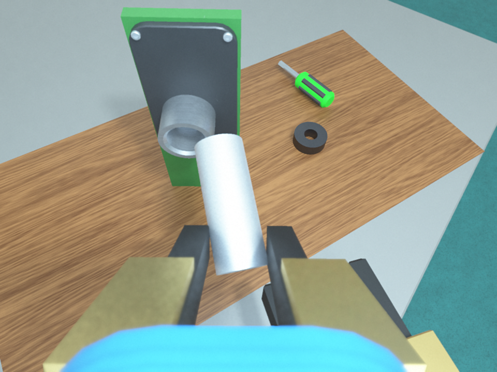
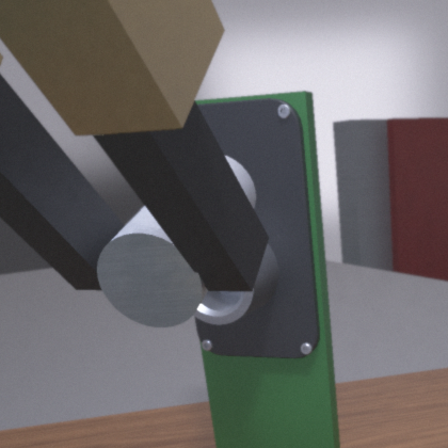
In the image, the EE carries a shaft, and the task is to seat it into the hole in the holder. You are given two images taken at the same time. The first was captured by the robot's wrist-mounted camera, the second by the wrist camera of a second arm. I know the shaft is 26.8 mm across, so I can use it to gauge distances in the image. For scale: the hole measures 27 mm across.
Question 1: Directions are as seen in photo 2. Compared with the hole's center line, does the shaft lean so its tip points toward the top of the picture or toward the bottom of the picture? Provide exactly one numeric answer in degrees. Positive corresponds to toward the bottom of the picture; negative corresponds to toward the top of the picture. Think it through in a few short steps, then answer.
Tip at (217, 192)
50 mm back along its center line: (172, 252)
If it were straight, that would be at (126, 205)
The difference has a component of 57.6 px toward the bottom of the picture
At about 3.81 px/mm, that's 57.6 / 3.81 = 15.1 mm
Its tail end leans asin(15.1 / 50) = 18° that way, so its tip points toward the top of the picture
Answer: -18

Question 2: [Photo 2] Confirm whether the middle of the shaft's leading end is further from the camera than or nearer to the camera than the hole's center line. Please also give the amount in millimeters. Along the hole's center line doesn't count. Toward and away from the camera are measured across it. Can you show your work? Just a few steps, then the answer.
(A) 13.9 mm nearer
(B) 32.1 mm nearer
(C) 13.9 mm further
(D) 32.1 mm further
Photo 2: tip at (217, 192), hole at (212, 280)
Photo 1: tip at (218, 144), hole at (186, 142)
Let g be the gap along the axis, d the offset away from photo 2's camera, and s the offset downward in photo 2
s ≈ -30.4 mm
In photo 2 it looks -13.7 mm out along the axis: 0.53 g + 0.84 d + 0.09 s = -13.7
In photo 1 it looks -0.9 mm out along the axis: 0.79 g + 0.24 d + 0.56 s = -0.9
Solving: g = 30.2 mm, d = -32.1 mm
Answer: B

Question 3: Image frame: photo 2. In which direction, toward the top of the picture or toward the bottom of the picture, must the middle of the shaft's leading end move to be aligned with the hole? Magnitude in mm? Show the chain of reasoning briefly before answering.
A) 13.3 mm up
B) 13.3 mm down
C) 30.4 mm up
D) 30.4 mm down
Tip at (217, 192), hole at (212, 280)
Gap along the axis ≈ 30.3 mm
Pushed straight in, it lands at (256, 187)
Its miss has a component of 78.1 px toward the top of the picture
Scale that way ≈ 2.57 px/mm
Offset = 78.1 / 2.57 = 30.4 mm
Answer: D

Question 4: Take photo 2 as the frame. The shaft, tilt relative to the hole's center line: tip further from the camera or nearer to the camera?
Further

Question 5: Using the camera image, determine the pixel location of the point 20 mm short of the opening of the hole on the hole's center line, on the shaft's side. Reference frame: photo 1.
(183, 166)

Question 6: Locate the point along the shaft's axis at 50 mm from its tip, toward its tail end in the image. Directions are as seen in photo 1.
(235, 233)

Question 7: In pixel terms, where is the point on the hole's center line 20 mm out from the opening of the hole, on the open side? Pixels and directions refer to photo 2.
(186, 290)

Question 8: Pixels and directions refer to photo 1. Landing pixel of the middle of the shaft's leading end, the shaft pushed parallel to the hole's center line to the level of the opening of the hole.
(220, 104)

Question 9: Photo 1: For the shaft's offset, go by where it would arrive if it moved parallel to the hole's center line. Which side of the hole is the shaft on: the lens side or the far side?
the lens side

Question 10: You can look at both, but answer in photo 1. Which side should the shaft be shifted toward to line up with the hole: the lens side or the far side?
the far side

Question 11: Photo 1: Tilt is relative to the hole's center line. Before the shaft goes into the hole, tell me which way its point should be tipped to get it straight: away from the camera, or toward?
Away
